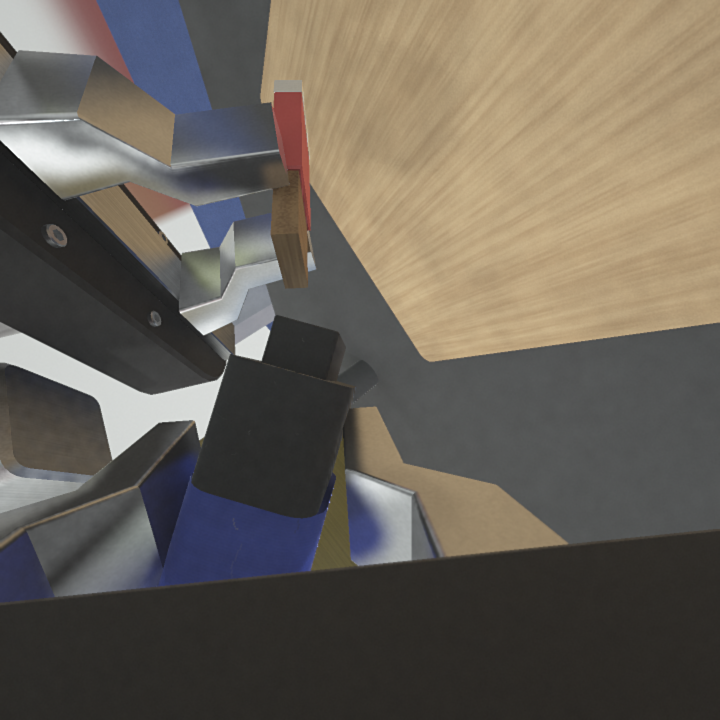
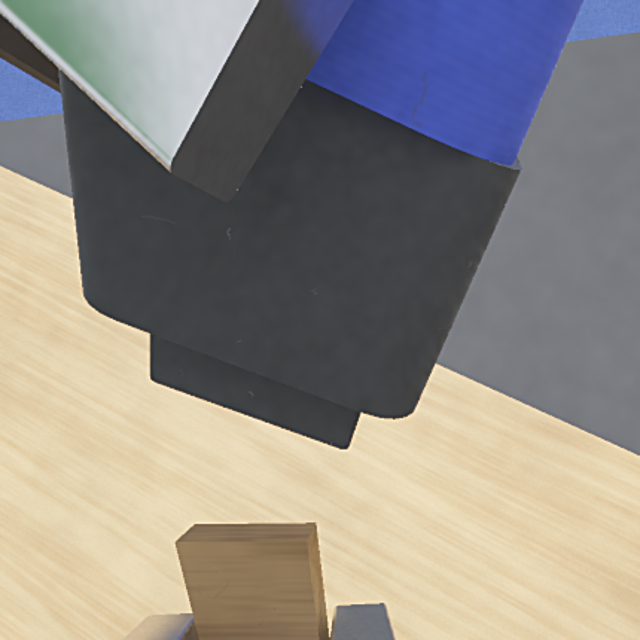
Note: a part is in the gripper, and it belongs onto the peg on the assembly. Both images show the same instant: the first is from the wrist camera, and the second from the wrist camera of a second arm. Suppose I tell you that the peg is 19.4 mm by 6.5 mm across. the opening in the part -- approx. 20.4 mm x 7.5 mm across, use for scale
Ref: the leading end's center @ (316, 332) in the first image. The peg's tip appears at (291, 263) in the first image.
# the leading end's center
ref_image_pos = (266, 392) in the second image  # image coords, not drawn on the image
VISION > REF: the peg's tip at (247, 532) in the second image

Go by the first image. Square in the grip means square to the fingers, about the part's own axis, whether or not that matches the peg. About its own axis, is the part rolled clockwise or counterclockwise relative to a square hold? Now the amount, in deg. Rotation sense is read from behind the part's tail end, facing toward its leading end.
Counterclockwise, 4°

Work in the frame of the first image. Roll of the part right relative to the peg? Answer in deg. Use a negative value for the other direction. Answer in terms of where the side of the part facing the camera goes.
0

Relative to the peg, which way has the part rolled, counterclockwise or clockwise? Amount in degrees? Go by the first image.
0°

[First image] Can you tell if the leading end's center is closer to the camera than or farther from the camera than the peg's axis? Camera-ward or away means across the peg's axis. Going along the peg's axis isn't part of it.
Farther

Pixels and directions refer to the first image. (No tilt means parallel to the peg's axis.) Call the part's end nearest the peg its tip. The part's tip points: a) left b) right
b

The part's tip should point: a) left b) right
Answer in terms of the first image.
a

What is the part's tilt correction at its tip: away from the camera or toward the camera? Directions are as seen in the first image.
The tip needs 27° away from the camera.

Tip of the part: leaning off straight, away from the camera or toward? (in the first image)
Toward

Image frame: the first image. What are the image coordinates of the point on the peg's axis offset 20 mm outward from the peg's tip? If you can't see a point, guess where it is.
(290, 328)

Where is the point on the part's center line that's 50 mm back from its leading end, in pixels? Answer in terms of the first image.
(257, 535)

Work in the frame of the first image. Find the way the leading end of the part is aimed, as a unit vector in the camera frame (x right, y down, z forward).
[0.27, -0.96, 0.07]

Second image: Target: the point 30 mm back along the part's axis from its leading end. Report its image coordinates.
(312, 135)

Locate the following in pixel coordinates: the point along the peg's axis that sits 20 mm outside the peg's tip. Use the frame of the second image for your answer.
(222, 393)

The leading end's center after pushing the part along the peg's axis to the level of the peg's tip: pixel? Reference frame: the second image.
(284, 517)

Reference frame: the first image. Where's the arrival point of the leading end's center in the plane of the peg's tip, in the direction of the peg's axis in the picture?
(314, 273)

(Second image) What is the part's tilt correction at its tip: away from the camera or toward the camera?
The tip needs 28° toward the camera.

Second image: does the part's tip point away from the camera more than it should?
yes
